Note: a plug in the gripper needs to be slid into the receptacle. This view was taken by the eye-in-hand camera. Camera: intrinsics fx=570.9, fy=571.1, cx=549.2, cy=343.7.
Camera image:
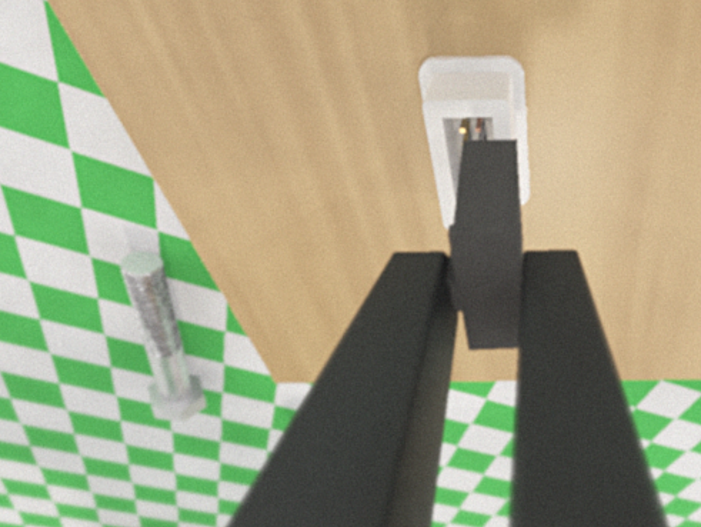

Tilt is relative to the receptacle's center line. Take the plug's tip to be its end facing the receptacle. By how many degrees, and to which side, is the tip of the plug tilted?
2° to the left
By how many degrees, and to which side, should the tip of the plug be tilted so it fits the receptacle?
2° to the right
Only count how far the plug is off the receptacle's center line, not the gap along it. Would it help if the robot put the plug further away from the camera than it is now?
Yes
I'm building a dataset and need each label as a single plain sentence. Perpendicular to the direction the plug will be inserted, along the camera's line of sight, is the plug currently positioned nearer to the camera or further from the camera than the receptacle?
It is positioned nearer to the camera.
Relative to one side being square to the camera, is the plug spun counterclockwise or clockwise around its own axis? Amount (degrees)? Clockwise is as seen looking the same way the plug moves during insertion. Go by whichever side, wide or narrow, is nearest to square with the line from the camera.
Counterclockwise, 7 degrees
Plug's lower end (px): [495, 194]
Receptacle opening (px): [473, 170]
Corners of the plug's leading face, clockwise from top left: [462, 139], [517, 137], [523, 241], [476, 243]
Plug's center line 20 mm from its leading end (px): [491, 284]
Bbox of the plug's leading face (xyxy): [462, 137, 523, 243]
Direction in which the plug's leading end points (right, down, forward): [-0.04, -0.74, 0.67]
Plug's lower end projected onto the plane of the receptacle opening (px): [499, 157]
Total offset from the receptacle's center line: 5.0 mm
